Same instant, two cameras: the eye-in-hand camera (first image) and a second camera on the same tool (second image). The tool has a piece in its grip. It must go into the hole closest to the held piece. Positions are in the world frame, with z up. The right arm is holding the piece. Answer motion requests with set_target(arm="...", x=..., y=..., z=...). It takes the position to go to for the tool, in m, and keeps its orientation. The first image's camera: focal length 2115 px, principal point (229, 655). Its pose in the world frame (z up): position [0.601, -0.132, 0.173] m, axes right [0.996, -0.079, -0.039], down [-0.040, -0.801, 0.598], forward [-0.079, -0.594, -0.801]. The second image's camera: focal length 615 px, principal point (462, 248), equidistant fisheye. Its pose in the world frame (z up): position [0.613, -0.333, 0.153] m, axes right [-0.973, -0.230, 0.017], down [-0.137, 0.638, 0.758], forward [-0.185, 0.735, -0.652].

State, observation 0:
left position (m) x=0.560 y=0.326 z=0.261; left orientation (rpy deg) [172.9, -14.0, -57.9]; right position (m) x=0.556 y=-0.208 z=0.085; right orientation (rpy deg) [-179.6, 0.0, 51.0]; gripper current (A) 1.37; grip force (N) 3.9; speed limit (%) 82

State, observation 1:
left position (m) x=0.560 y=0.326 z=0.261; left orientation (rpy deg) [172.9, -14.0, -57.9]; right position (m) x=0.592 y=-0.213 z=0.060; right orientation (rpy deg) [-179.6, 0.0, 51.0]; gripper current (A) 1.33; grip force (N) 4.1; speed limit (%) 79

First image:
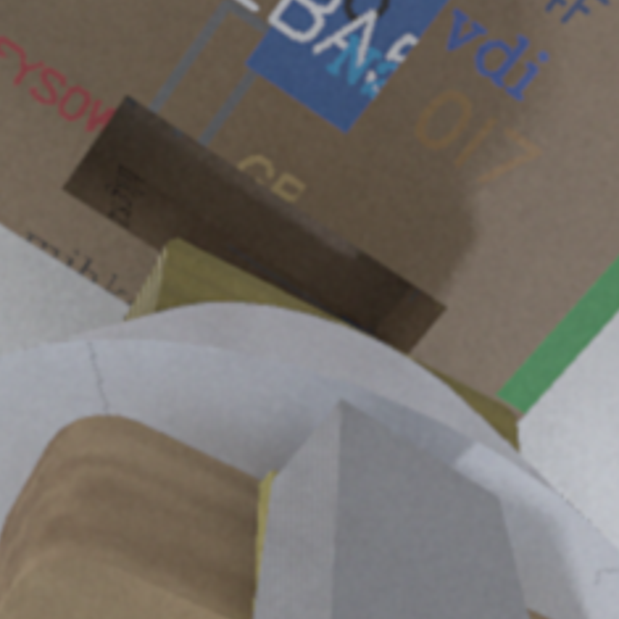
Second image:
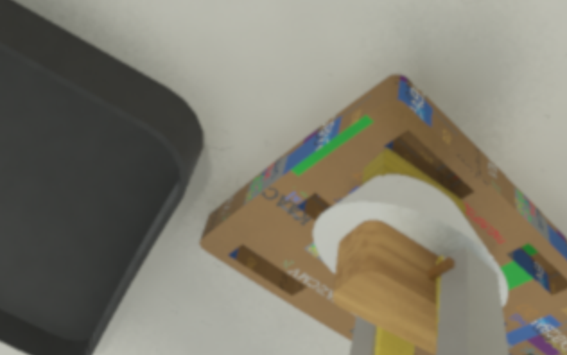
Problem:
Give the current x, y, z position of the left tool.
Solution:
x=0.560 y=0.326 z=0.261
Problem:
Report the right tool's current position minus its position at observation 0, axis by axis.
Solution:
x=0.036 y=-0.005 z=-0.025
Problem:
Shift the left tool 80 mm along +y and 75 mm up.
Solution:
set_target(arm="left", x=0.560, y=0.406, z=0.336)
